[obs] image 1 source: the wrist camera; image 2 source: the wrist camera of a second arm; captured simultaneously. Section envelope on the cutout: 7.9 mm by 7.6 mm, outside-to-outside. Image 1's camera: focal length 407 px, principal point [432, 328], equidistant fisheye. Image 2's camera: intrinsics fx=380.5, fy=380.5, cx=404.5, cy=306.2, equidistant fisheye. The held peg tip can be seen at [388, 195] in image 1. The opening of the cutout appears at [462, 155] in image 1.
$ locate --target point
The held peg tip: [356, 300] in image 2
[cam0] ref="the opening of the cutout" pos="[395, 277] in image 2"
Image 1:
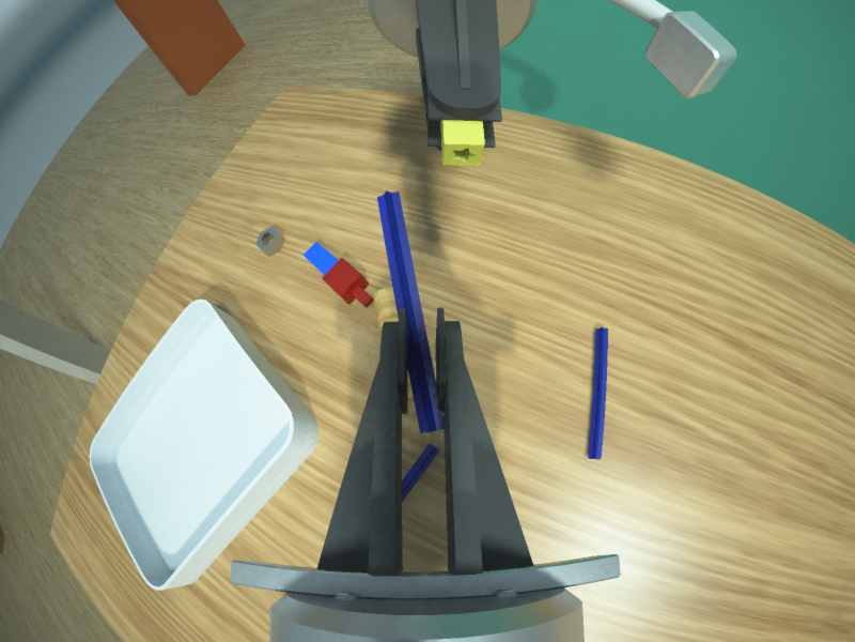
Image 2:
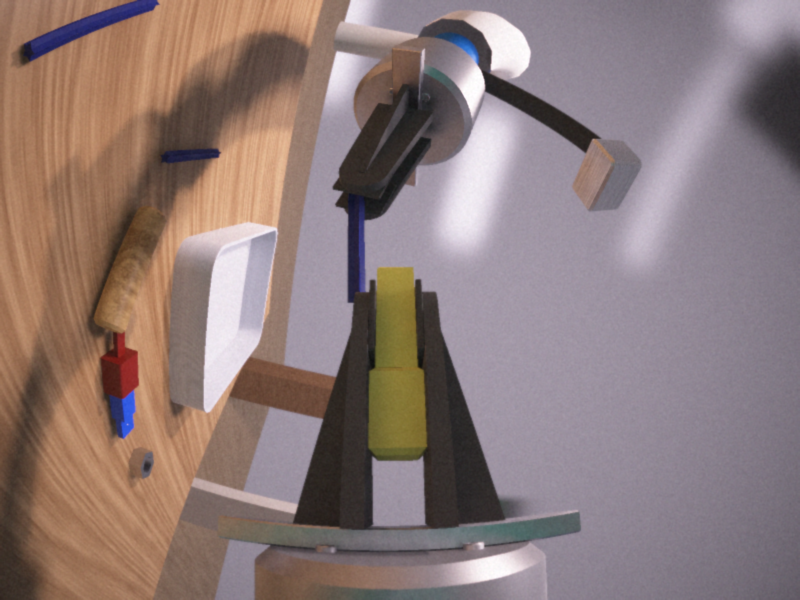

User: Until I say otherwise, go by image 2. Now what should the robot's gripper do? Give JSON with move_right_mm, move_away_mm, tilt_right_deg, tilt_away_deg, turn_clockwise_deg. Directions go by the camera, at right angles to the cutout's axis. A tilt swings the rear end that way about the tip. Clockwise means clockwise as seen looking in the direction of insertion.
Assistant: {"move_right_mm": 13.8, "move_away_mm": -24.0, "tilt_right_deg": 3, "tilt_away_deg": 10, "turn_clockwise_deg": 28}
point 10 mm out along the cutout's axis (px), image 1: [464, 182]
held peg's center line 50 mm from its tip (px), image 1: [416, 346]
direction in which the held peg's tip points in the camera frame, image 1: [-0.19, -0.97, 0.16]
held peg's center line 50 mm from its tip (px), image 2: [355, 196]
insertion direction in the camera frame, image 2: [0.02, 0.86, -0.51]
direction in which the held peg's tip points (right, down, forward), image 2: [0.06, 0.94, -0.35]
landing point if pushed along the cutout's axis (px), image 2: [355, 312]
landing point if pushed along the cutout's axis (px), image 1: [389, 182]

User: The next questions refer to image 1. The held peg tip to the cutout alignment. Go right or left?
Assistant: right

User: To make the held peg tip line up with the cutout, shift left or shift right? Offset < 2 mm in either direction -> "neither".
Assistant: right
